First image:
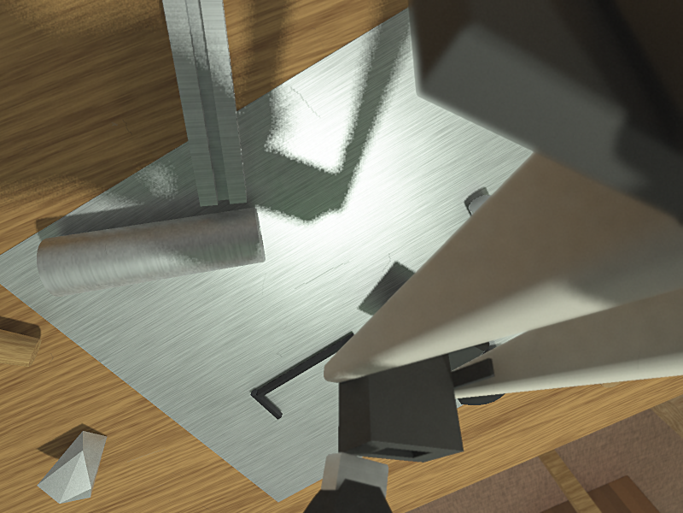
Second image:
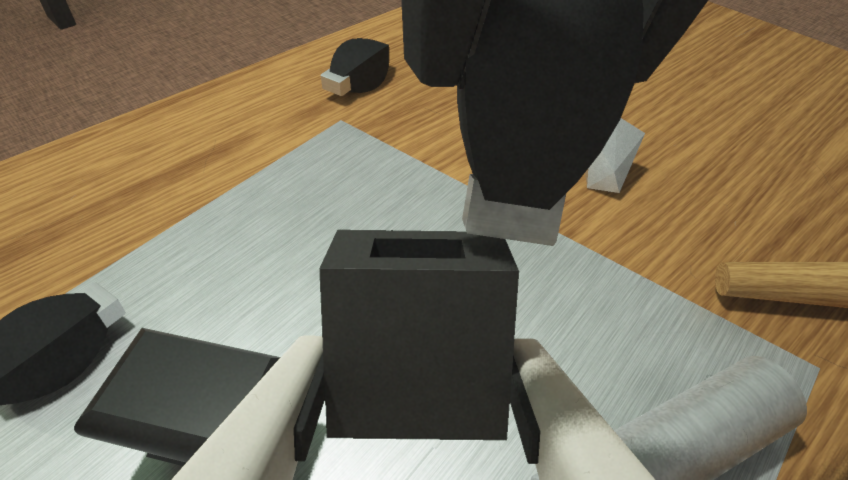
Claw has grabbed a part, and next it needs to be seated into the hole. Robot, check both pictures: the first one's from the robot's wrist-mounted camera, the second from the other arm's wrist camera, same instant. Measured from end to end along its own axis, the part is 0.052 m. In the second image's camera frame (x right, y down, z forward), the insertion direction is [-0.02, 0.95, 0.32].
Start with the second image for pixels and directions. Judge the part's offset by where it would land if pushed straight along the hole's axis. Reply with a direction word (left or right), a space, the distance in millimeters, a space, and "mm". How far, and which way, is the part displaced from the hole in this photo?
right 15.2 mm
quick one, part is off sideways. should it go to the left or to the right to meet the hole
to the left
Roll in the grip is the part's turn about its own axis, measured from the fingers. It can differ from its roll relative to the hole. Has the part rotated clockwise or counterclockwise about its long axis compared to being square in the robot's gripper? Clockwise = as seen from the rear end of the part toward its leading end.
Clockwise
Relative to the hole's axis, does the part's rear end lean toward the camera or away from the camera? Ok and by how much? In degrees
Away, 7°
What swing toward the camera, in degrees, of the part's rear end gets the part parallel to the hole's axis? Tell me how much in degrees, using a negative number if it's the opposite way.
7
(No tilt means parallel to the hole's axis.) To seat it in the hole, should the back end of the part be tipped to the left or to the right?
left
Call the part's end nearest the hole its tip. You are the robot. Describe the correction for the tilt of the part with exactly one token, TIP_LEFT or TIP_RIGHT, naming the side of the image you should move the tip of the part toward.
TIP_RIGHT
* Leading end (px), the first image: (357, 459)
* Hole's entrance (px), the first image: (400, 453)
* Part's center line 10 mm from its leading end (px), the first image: (352, 499)
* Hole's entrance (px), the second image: (417, 247)
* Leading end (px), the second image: (506, 234)
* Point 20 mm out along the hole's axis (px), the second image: (419, 132)
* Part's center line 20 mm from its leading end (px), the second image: (528, 116)
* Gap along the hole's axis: 2.9 mm
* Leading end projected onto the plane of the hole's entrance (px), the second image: (505, 250)
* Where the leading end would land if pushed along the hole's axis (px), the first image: (357, 448)
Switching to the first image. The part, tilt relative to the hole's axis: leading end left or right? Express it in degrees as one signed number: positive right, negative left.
10
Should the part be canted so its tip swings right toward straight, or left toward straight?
Left
